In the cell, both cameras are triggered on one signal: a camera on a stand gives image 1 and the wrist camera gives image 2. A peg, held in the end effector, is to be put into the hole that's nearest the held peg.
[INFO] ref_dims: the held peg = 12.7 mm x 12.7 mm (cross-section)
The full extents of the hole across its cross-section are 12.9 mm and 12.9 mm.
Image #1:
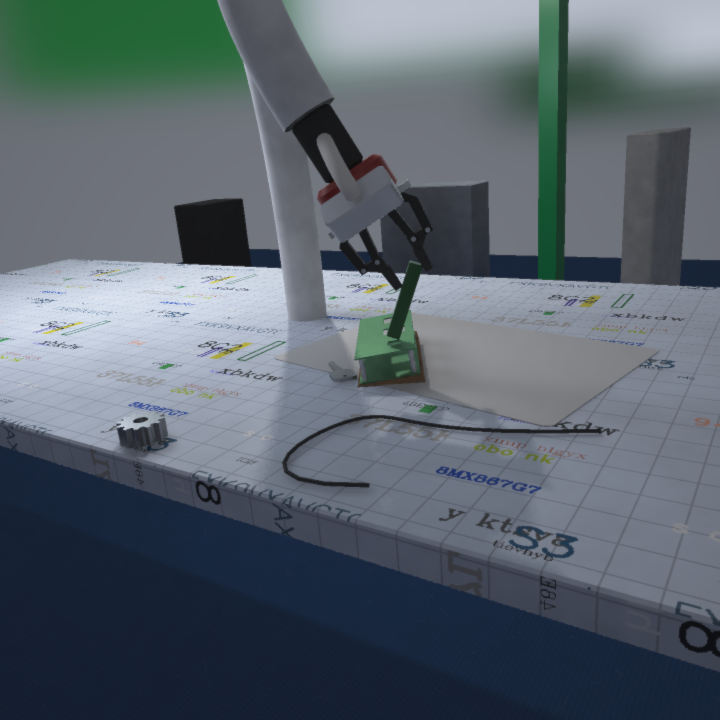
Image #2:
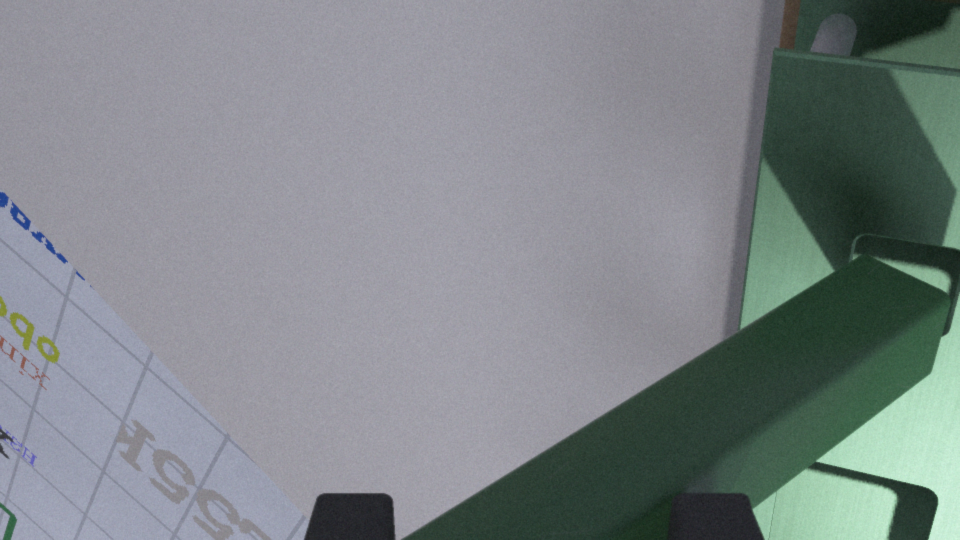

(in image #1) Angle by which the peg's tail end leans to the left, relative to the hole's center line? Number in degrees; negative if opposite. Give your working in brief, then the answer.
Leading end at (393, 336)
50 mm back along its center line: (408, 287)
If it were straight, that would be at (383, 286)
The difference has a component of 24.9 px to the right
At about 1.07 px/mm, that's 24.9 / 1.07 = 23.3 mm
Its tail end leans asin(23.3 / 50) = 28° that way, so its leading end points to the left
=> -28

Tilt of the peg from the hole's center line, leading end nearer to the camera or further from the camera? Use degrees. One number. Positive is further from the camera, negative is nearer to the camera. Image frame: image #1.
+1

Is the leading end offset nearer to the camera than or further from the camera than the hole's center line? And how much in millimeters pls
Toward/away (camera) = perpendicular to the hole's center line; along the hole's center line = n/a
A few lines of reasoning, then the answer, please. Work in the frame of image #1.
Image #1: leading end at (393, 336), hole at (394, 342)
Image #2: leading end at (897, 312), hole at (901, 286)
Let g be the gap along the axis, d the offset away from image #1's camera, and s the offset to the right in image #1
s ≈ 0.0 mm
In image #1 it looks 5.9 mm out along the axis: 0.96 g + 0.29 d = 5.9
In image #2 it looks 3.3 mm out along the axis: 0.52 g + 0.85 d - 0.01 s = 3.3
Solving: g = 6.1 mm, d = 0.2 mm
=> 0.2 mm further
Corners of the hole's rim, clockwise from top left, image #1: (387, 341), (400, 339), (400, 343), (387, 345)
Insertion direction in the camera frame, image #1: [0.20, 0.93, 0.30]
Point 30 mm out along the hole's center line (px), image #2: (880, 431)
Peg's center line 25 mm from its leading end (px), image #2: (772, 398)
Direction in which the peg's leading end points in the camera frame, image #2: [0.76, -0.36, 0.54]
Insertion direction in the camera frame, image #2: [0.37, -0.51, 0.78]
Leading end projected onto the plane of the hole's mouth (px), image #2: (901, 286)
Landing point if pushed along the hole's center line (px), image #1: (394, 342)
